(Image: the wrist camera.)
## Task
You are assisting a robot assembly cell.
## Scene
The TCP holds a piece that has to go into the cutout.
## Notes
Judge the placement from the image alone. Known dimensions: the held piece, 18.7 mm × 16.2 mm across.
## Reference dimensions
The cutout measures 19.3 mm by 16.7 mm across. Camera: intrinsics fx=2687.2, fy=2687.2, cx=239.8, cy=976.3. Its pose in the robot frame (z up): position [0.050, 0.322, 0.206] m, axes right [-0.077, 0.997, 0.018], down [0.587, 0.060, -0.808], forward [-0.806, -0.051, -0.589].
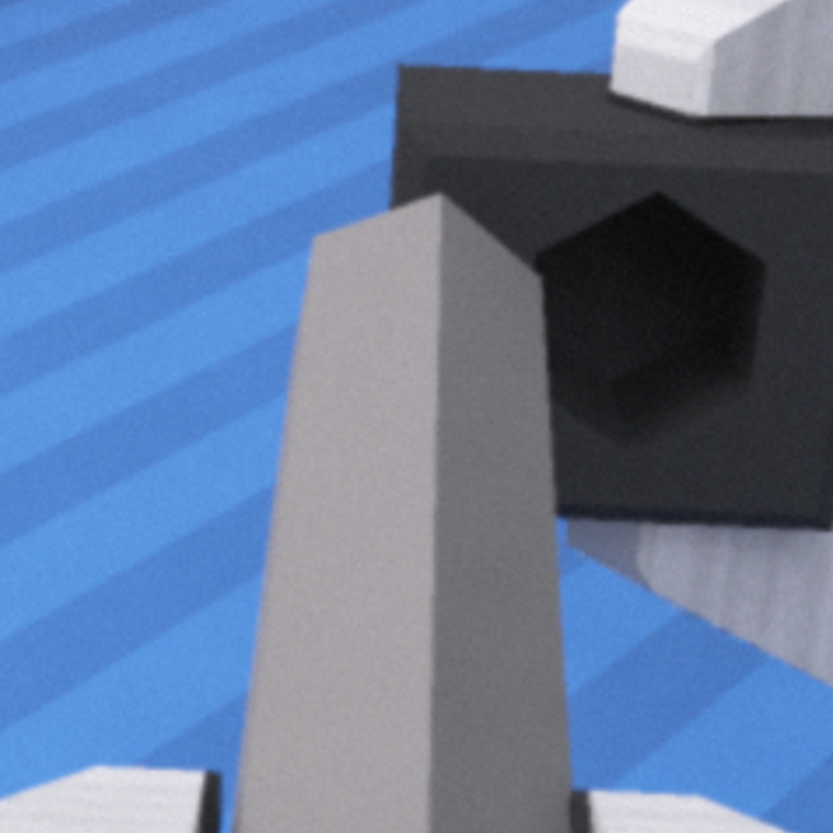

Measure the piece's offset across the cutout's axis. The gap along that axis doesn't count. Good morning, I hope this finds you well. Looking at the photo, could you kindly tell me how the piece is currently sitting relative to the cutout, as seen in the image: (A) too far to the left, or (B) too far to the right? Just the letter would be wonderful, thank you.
A
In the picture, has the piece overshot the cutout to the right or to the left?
It has overshot to the left.
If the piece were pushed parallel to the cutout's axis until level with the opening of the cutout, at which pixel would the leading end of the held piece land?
(413, 300)
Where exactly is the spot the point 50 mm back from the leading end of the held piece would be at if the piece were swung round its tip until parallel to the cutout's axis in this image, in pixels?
(431, 562)
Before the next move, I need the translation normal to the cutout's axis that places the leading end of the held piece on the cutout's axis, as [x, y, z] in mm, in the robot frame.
[-0.4, 16.9, -1.2]
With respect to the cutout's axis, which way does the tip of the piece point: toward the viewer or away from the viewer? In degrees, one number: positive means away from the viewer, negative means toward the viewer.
-6
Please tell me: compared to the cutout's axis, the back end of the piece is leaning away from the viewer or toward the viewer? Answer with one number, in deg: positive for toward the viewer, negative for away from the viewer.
-6
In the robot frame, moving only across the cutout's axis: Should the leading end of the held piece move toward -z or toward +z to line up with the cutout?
-z
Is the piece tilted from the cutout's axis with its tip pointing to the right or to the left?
right
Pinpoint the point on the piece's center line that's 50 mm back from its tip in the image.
(401, 662)
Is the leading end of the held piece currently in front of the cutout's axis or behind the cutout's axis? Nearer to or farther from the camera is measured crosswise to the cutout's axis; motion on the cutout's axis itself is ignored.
in front
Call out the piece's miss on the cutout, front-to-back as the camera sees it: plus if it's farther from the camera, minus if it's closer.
-6 mm
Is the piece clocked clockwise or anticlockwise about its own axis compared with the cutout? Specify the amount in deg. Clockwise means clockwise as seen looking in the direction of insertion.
clockwise, 7°
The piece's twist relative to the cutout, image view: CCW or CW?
CW
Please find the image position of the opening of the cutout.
(643, 324)
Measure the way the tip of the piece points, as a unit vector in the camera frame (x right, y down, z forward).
[0.07, -0.58, 0.81]
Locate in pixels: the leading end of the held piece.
(414, 319)
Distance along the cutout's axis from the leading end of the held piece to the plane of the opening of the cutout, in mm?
5 mm
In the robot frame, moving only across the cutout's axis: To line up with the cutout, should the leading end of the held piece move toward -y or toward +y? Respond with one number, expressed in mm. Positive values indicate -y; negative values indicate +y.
-17
